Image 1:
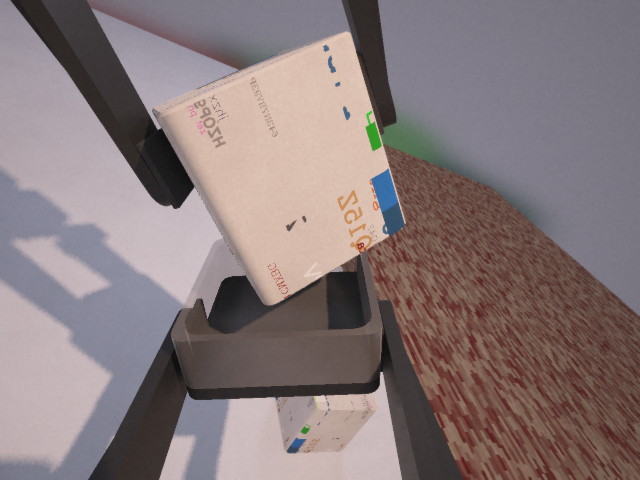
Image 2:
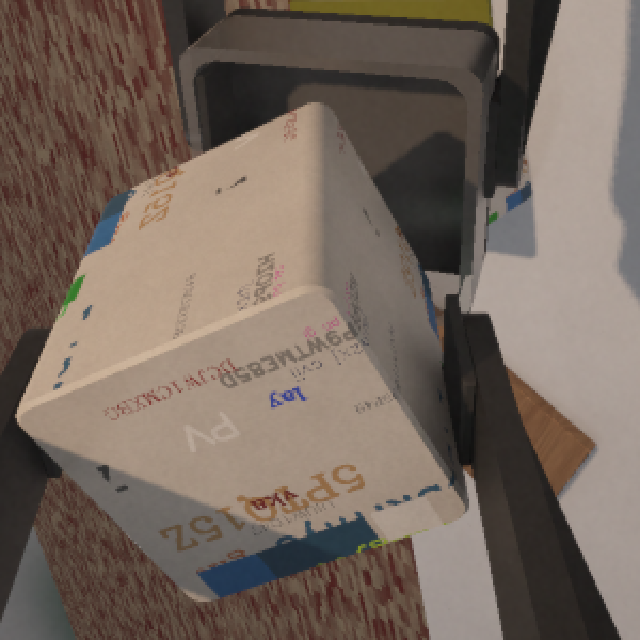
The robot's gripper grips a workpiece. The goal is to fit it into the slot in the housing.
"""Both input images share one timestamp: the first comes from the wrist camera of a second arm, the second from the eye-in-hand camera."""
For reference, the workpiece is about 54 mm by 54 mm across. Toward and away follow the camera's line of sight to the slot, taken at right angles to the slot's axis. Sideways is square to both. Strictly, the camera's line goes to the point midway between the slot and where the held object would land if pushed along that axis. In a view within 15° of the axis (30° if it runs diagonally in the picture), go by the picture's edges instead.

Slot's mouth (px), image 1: (283, 276)
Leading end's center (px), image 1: (309, 239)
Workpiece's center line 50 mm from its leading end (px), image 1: (252, 109)
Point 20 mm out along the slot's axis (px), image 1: (278, 227)
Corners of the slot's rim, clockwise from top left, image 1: (220, 240), (356, 235), (374, 328), (178, 335)
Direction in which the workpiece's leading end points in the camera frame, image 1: [0.35, 0.82, 0.46]
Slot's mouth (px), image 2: (328, 194)
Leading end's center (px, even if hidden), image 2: (271, 247)
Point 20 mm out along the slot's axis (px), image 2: (298, 245)
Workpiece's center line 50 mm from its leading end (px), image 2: (255, 417)
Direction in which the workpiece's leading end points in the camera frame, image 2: [0.00, -0.51, 0.86]
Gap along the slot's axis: 10 mm
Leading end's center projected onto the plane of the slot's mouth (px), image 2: (287, 222)
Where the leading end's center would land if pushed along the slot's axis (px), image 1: (311, 262)

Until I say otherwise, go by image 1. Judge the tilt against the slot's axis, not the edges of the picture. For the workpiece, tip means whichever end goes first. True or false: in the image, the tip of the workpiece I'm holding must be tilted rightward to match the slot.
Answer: False

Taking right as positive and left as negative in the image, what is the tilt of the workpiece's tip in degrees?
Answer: 18°

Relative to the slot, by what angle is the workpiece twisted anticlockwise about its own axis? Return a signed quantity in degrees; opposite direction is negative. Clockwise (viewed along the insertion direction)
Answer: 25

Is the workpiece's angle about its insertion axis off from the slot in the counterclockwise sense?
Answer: Yes.

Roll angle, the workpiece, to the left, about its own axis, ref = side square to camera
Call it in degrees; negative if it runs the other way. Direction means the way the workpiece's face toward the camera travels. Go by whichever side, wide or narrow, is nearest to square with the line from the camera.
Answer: -13

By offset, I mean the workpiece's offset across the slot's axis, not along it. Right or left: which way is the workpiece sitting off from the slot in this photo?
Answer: right

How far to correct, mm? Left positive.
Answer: 11 mm

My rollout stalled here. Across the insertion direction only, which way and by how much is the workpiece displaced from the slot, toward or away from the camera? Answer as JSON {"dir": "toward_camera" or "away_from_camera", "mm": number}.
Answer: {"dir": "away_from_camera", "mm": 8}

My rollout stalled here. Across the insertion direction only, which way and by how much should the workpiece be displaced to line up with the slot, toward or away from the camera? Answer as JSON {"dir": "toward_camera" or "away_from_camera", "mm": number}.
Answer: {"dir": "toward_camera", "mm": 8}

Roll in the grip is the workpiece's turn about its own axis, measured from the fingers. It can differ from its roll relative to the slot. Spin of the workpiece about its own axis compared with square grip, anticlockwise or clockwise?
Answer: Anticlockwise

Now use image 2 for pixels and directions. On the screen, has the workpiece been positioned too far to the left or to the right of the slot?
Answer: It has been positioned too far to the left.

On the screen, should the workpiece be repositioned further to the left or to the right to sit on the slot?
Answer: It should be repositioned further to the right.
